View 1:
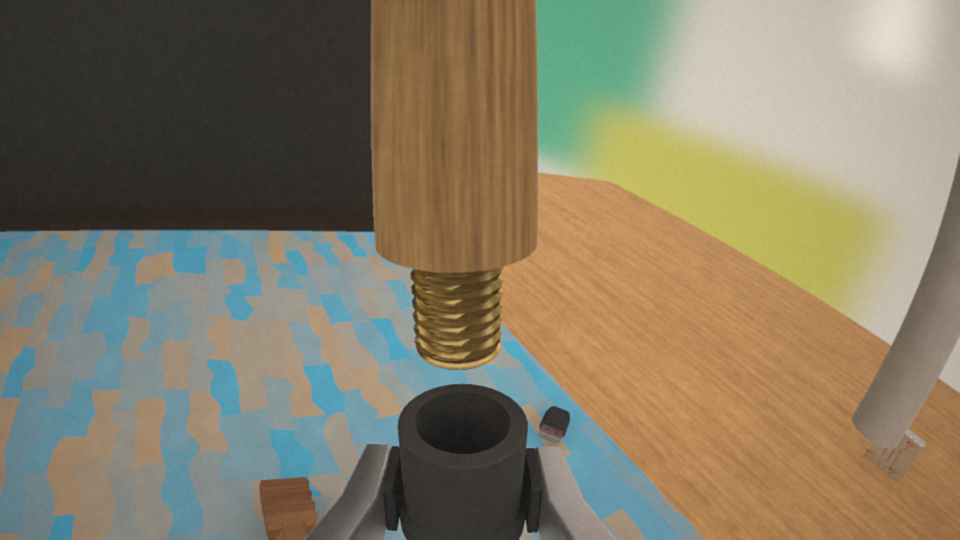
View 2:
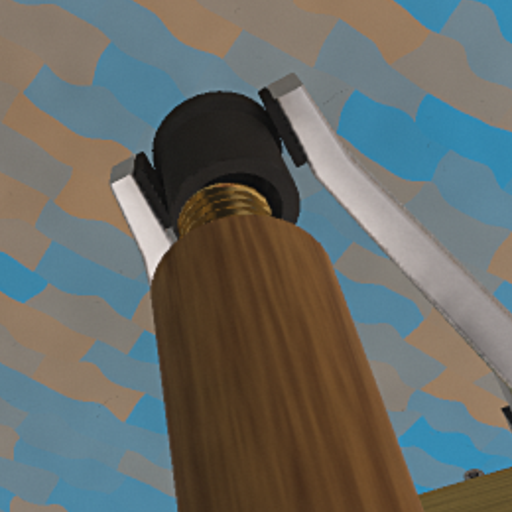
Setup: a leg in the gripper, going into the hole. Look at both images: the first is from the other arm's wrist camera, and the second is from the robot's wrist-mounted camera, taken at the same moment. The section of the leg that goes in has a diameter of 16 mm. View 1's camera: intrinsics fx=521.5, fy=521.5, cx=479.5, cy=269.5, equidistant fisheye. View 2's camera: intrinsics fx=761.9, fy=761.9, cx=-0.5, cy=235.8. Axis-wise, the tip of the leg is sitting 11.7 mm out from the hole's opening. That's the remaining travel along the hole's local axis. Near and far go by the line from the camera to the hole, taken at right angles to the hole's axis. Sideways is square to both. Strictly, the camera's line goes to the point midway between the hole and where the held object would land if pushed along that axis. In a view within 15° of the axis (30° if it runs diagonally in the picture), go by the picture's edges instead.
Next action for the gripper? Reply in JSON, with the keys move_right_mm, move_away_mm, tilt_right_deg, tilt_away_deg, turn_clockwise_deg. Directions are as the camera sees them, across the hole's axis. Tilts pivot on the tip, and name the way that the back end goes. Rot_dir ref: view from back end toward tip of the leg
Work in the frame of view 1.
{"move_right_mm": 0.8, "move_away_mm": -6.9, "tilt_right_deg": 1, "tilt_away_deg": -1, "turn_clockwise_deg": 0}
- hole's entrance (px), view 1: (462, 421)
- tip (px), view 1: (458, 347)
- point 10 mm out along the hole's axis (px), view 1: (463, 377)
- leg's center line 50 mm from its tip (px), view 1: (454, 59)
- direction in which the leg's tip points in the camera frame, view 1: [0.00, 0.92, 0.40]
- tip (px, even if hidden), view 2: (223, 220)
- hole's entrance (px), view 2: (234, 213)
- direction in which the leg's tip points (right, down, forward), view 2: [0.12, -0.53, 0.84]
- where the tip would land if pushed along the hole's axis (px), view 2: (214, 188)
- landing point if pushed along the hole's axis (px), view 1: (458, 398)
